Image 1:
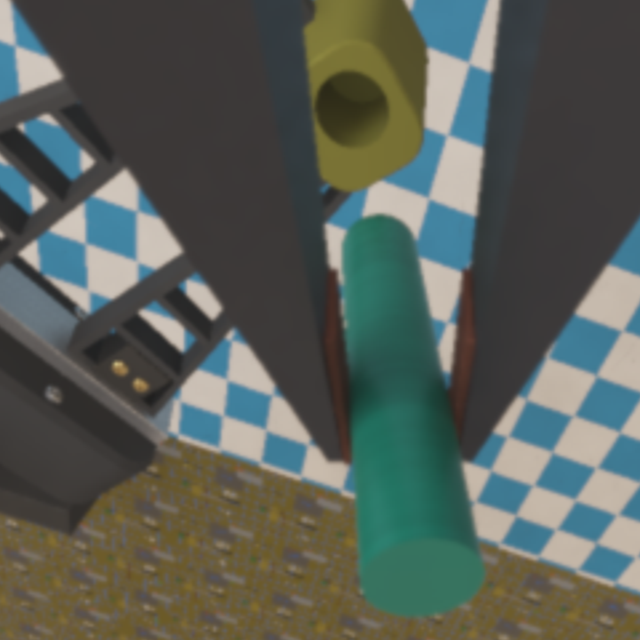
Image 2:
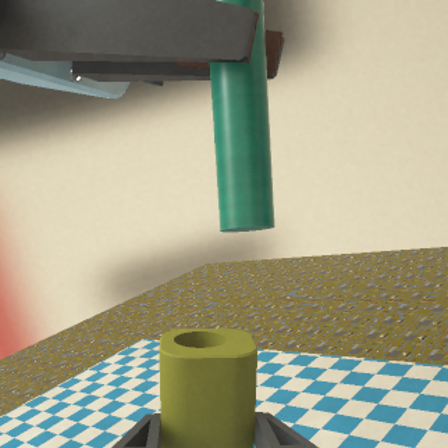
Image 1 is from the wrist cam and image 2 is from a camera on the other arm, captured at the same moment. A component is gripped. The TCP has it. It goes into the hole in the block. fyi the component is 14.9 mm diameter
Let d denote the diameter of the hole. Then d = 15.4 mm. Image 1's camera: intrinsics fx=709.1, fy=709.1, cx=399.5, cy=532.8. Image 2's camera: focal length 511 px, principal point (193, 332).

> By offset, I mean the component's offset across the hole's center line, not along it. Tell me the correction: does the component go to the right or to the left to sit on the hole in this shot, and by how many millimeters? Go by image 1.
To the left, 9 millimeters

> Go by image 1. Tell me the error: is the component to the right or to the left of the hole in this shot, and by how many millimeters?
To the right, 9 millimeters

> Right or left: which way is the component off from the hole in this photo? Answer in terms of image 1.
It's off to the right.

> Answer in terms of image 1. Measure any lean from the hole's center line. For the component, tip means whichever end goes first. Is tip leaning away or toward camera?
away

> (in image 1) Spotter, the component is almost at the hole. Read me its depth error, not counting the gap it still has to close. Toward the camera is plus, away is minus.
-9 mm

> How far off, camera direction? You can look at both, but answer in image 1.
9 mm too far from the camera.

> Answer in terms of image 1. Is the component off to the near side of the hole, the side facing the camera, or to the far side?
far

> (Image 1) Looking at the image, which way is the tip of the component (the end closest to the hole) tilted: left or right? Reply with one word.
left

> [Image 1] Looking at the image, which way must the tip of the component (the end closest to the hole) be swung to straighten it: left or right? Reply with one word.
right

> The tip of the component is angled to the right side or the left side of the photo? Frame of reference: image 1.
It is angled to the left side.
